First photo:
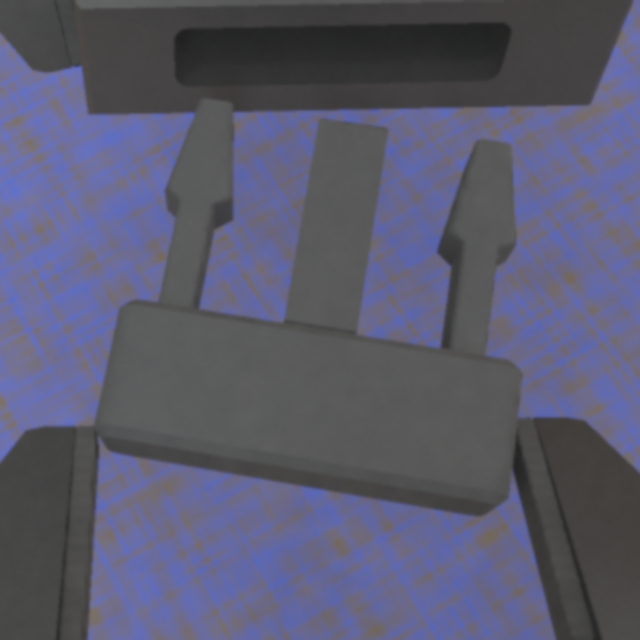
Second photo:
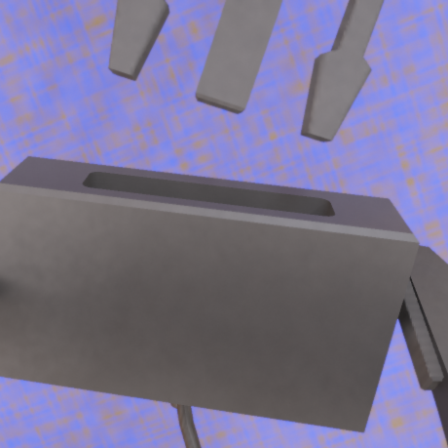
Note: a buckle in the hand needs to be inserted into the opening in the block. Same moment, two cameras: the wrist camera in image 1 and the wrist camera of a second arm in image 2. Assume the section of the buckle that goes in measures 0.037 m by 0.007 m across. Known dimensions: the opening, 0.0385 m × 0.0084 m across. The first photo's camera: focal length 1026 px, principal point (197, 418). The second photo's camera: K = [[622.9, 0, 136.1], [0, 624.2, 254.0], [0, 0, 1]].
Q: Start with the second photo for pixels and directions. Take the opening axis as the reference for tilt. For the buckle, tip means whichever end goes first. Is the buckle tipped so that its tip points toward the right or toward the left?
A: Its tip points toward the left.
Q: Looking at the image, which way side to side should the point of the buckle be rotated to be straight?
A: Right
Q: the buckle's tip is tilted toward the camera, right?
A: yes
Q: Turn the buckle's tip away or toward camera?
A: away
